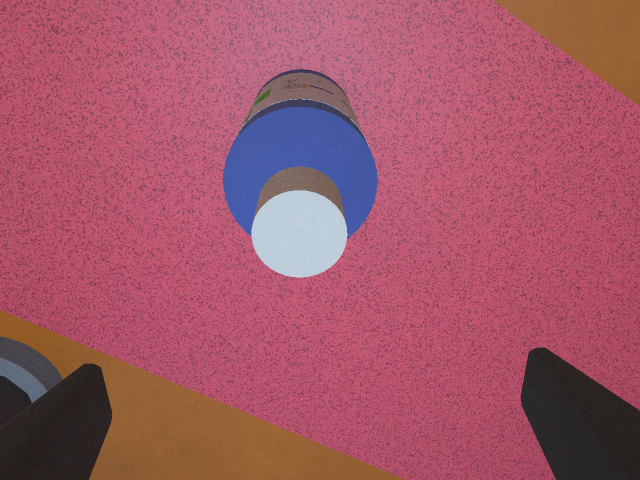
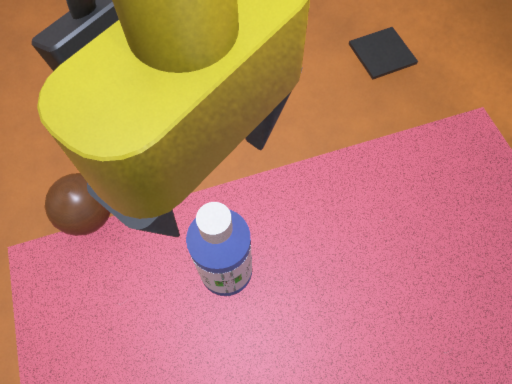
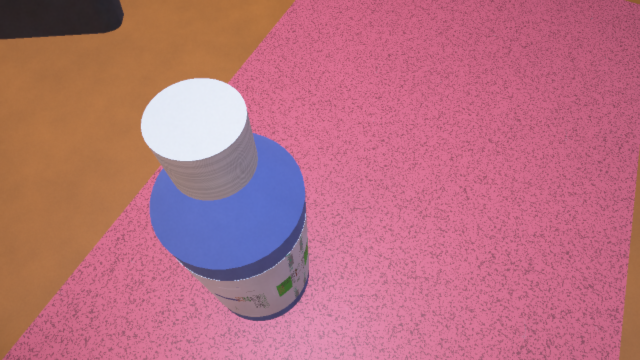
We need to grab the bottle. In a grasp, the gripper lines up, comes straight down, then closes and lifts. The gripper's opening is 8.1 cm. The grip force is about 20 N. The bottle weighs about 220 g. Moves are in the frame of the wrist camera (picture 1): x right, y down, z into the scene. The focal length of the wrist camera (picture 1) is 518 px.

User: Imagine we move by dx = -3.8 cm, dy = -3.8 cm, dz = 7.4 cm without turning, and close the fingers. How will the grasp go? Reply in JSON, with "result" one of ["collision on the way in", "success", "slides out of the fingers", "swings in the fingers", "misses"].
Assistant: {"result": "collision on the way in"}

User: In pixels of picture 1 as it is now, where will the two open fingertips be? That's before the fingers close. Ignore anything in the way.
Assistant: [85, 212] and [326, 204]

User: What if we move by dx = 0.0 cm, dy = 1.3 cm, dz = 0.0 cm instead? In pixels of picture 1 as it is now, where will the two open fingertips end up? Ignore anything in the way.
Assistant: [106, 457] and [524, 441]

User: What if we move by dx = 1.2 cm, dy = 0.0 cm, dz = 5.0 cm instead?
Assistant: [220, 340] and [498, 330]

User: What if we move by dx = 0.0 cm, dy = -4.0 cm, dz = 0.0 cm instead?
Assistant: [106, 182] and [524, 169]

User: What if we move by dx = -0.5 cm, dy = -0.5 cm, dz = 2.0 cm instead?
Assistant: [119, 342] and [467, 330]

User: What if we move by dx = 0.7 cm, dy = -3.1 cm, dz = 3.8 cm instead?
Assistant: [191, 233] and [494, 223]

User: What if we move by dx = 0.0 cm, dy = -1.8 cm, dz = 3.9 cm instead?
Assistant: [166, 281] and [467, 271]

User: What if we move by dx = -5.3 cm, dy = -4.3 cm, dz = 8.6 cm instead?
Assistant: [55, 201] and [282, 194]
